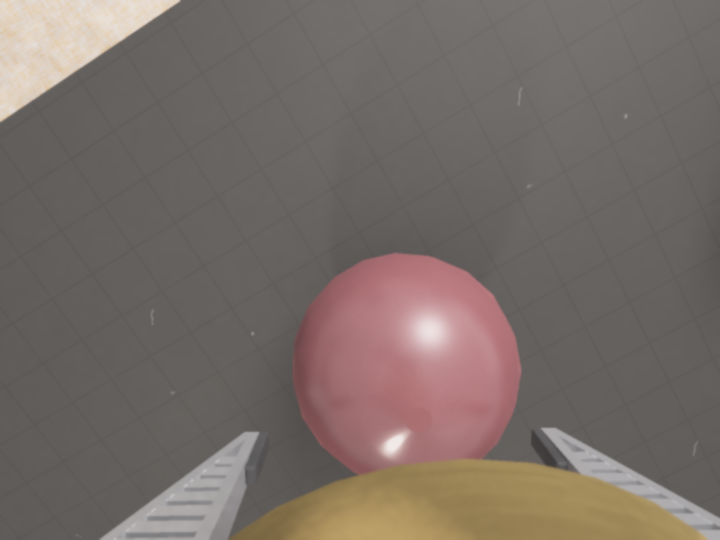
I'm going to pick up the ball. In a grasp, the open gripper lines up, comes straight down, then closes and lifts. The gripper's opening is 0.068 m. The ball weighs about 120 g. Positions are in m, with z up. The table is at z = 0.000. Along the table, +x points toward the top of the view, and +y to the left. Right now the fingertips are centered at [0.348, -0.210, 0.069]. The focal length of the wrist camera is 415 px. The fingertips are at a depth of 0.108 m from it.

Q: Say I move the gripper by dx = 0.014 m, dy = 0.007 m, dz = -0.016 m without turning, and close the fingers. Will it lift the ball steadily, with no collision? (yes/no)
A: no

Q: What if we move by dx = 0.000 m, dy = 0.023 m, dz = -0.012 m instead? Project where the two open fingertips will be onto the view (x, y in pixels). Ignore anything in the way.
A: [197, 416] and [432, 412]

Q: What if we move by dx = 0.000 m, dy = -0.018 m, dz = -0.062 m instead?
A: [345, 353] and [512, 350]
